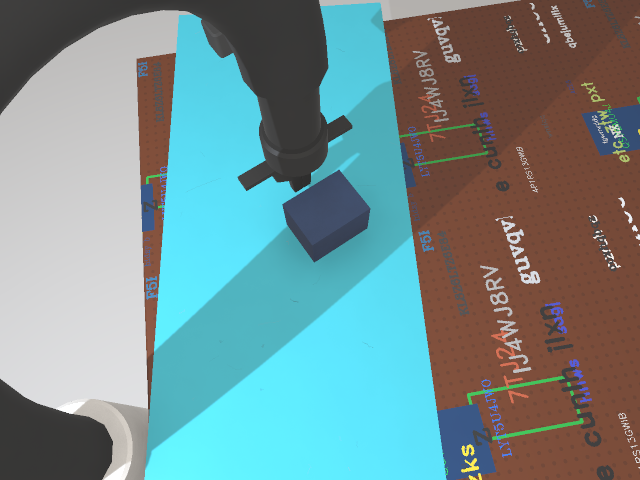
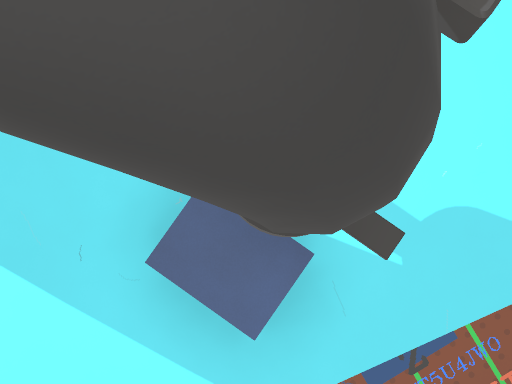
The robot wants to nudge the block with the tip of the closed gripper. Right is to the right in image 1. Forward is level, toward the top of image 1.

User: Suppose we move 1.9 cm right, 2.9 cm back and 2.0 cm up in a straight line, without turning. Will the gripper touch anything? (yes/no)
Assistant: yes
